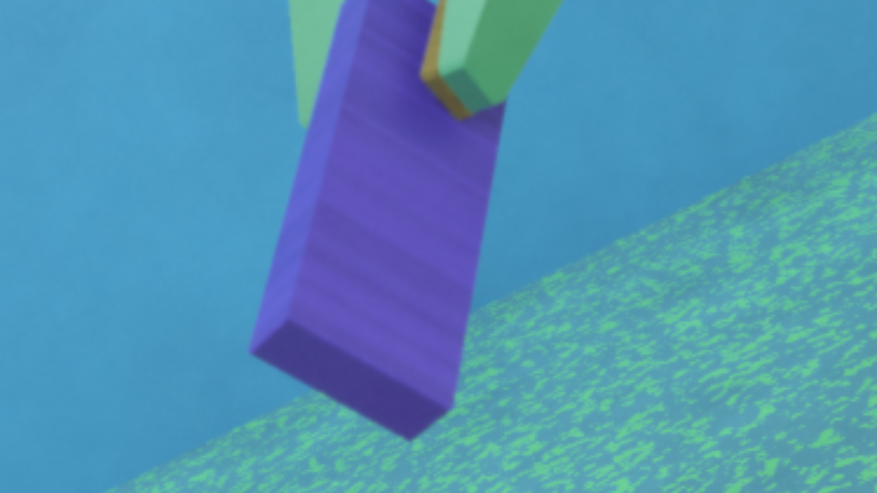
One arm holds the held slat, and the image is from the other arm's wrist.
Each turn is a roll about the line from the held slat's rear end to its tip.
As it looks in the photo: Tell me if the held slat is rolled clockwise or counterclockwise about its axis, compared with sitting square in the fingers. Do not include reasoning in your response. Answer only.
counterclockwise
